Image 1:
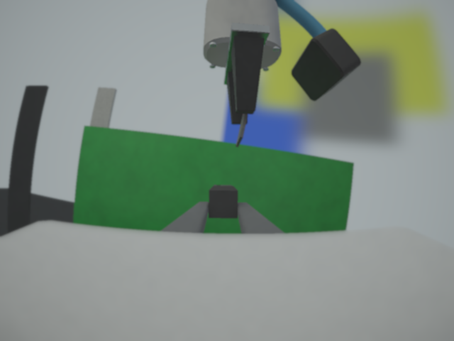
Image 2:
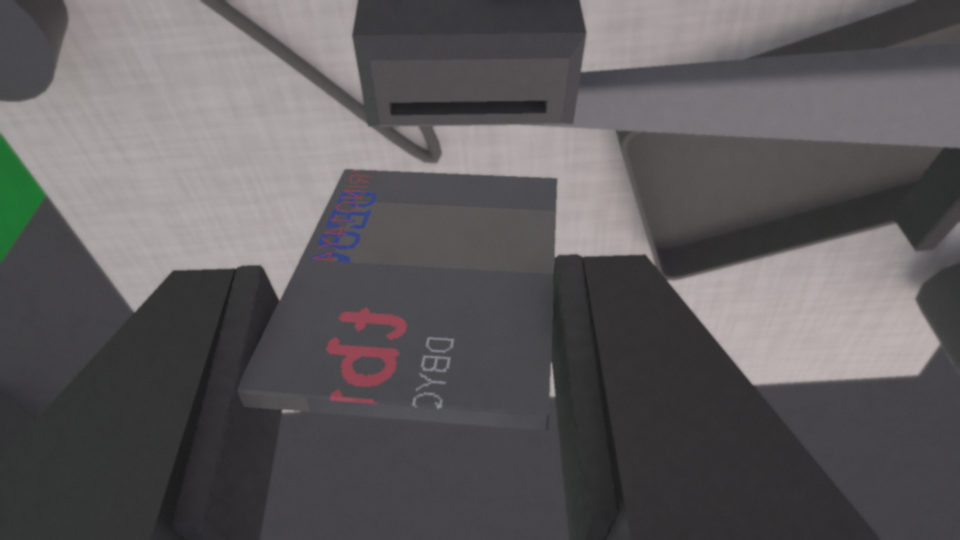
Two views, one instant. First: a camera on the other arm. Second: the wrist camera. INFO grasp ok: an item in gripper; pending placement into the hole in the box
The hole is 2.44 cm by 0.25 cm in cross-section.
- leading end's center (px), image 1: [238, 142]
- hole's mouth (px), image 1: [218, 185]
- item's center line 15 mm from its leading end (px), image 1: [243, 122]
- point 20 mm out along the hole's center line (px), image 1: [219, 154]
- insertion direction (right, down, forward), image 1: [-0.01, 1.00, -0.04]
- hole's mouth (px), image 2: [468, 108]
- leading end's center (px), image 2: [450, 180]
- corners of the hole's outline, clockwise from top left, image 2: [388, 102], [547, 100], [546, 113], [390, 115]
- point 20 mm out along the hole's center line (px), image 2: [469, 202]
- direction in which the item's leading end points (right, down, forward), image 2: [0.11, -0.65, 0.75]
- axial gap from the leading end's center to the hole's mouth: 29 mm
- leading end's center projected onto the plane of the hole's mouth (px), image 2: [451, 33]
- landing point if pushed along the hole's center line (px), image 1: [238, 185]

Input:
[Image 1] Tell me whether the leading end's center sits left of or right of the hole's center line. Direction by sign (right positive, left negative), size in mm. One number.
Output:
13

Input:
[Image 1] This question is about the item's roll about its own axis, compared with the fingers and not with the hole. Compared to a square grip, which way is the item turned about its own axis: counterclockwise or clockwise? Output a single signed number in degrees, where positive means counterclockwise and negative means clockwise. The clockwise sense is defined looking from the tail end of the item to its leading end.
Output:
-1

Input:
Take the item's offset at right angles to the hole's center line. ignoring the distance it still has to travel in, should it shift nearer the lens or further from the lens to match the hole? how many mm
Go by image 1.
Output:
nearer the lens, 3 mm

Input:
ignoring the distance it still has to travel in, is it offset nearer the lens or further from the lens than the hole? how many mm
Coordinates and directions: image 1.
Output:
further from the lens, 3 mm

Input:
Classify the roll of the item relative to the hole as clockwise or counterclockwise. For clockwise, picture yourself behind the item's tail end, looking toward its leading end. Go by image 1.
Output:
counterclockwise

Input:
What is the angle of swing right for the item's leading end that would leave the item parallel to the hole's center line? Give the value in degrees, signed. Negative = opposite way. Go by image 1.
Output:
12

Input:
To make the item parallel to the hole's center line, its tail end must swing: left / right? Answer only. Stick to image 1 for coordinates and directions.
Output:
left

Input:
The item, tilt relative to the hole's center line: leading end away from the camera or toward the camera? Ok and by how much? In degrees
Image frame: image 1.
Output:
8 degrees toward

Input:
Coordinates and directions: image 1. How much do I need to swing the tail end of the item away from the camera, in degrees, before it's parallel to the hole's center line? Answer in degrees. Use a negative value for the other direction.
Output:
-8

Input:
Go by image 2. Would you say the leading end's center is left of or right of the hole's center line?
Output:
left

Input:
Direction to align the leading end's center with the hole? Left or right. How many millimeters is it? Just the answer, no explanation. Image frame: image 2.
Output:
2 mm right
